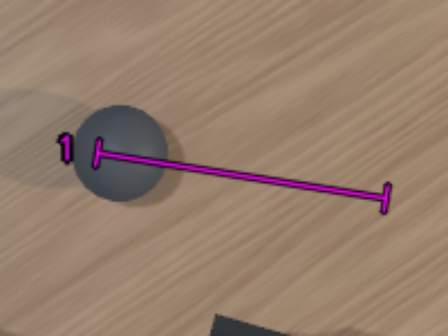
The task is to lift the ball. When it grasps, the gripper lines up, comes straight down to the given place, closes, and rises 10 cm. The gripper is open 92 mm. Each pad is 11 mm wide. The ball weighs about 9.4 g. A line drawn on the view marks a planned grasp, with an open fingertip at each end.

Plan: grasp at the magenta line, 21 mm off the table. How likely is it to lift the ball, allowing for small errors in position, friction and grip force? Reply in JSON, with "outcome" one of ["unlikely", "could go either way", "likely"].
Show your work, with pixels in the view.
Open fingertips: (97, 153) and (385, 198)
Way in: a finger hits the ball at (97, 147).
Answer: {"outcome": "unlikely"}
